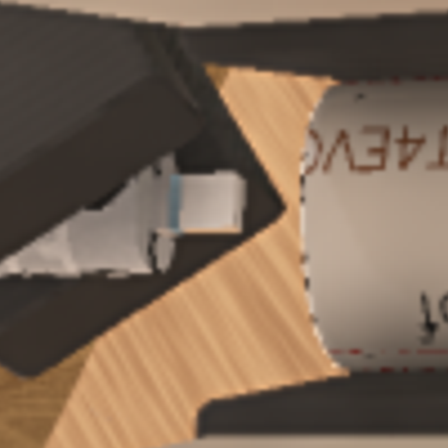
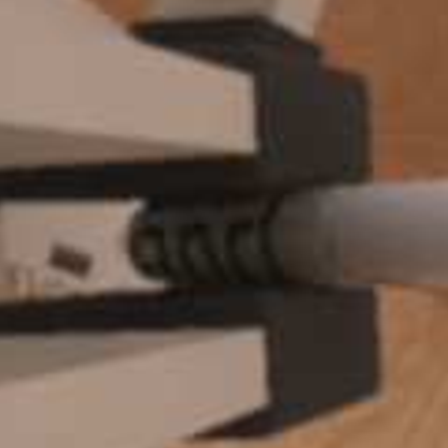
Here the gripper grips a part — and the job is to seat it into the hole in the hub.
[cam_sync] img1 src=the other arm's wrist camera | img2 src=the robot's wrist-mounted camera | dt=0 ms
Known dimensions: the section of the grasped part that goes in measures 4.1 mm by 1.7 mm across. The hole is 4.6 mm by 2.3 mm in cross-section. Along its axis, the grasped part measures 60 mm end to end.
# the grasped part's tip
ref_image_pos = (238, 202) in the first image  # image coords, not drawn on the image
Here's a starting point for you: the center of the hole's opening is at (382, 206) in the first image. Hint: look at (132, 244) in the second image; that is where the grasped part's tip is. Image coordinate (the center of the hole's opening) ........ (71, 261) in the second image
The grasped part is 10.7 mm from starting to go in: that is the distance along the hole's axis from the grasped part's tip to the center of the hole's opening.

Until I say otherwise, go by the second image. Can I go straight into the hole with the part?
Not yet. Roll the part 13 degrees clockwise, as seen from its rear end. Move the part 1 mm down in the image. Then slide it straight in.
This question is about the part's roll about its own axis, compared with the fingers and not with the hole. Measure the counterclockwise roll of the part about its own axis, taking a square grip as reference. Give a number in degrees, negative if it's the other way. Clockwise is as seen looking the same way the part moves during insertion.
-9
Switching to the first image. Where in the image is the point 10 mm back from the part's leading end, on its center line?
(111, 207)
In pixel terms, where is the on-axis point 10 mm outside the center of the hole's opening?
(253, 211)
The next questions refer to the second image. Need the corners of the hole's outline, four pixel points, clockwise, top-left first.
(54, 241), (94, 257), (87, 280), (47, 265)
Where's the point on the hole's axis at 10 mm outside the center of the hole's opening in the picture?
(131, 259)
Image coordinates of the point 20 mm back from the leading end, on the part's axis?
(272, 239)
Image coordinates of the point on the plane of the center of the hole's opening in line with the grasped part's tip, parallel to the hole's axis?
(68, 247)
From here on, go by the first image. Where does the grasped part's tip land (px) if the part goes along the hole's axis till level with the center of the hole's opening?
(377, 197)
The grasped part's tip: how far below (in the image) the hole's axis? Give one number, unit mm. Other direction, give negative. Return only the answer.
-1
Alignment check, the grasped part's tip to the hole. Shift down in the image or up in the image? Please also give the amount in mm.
1 mm down
